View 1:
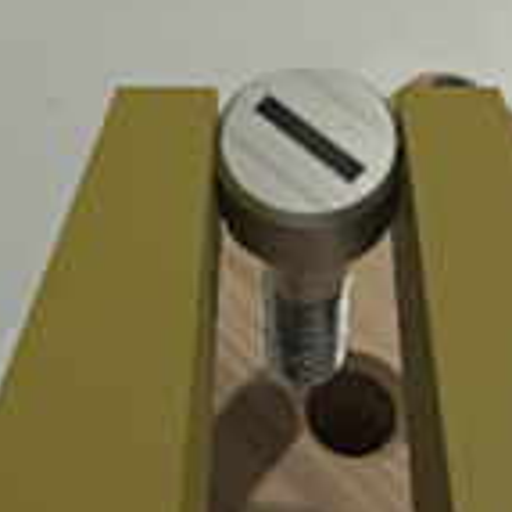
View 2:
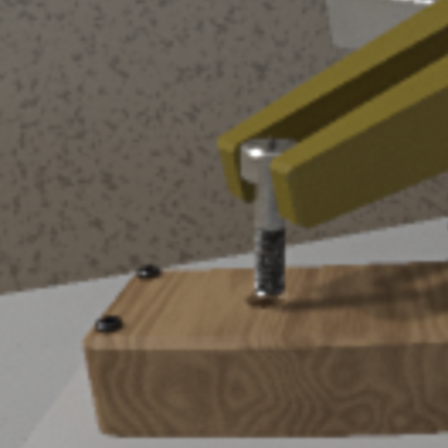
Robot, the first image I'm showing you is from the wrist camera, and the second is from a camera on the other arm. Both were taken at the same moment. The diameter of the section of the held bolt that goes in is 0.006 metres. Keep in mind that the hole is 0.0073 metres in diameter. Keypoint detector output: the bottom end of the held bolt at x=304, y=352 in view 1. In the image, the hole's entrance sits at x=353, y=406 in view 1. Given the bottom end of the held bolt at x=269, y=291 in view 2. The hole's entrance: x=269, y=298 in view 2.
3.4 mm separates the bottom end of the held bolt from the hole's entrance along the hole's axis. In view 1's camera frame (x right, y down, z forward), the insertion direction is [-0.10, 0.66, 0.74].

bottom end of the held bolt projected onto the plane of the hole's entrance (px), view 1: x=299, y=373
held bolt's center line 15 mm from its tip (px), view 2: x=270, y=216
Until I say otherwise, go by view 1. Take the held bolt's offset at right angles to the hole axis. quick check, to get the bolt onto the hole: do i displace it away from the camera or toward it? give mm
toward the camera, 1.4 mm
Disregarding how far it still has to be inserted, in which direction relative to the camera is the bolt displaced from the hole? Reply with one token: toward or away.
away
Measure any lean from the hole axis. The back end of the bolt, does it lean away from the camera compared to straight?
No
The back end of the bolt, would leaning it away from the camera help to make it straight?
Yes
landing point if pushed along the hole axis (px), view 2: x=271, y=307
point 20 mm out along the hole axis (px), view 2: x=259, y=200
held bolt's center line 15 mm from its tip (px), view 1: x=306, y=253
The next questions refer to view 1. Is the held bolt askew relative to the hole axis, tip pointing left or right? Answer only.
right
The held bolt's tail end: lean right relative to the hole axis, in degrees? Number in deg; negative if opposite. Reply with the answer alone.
-5
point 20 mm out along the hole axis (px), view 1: x=395, y=267
